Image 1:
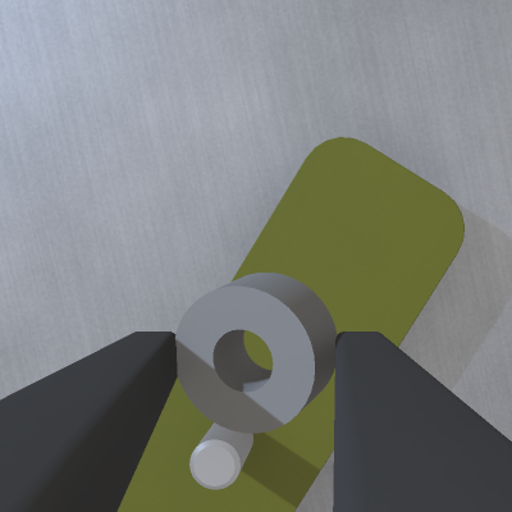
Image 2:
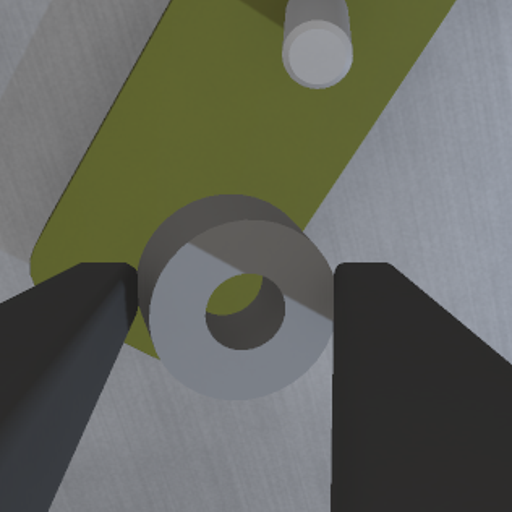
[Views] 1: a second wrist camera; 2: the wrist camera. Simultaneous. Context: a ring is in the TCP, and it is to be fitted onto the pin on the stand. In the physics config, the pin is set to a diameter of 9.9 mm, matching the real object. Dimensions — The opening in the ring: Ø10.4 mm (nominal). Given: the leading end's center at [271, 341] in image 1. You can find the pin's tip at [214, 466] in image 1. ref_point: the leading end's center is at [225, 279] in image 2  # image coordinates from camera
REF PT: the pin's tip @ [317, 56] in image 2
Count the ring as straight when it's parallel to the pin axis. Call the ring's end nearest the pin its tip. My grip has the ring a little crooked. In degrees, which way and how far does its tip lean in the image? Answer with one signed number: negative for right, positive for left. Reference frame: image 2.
15°
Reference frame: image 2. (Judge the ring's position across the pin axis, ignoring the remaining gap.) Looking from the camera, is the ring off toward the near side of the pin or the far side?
Far side
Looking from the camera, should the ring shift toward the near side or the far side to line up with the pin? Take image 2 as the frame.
Near side
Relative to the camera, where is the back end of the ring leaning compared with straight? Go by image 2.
Toward the camera
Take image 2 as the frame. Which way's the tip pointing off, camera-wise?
Away from the camera.
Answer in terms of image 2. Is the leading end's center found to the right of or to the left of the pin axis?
left
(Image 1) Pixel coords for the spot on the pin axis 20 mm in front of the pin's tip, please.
[195, 497]
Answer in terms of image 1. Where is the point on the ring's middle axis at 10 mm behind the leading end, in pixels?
[248, 356]
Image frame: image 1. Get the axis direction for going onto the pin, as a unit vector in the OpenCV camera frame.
[0.02, -0.09, 1.00]
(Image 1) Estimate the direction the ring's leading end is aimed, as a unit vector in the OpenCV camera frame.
[0.30, -0.21, 0.93]
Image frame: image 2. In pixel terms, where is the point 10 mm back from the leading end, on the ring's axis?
[241, 305]
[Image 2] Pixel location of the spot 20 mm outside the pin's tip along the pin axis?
[318, 103]
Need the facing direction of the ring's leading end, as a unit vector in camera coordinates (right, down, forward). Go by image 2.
[-0.30, -0.29, 0.91]
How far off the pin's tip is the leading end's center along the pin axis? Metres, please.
0.0162 m
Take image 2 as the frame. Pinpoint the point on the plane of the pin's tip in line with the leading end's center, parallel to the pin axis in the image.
[232, 228]
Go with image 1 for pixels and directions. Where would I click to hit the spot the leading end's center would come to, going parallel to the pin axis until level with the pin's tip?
[279, 330]
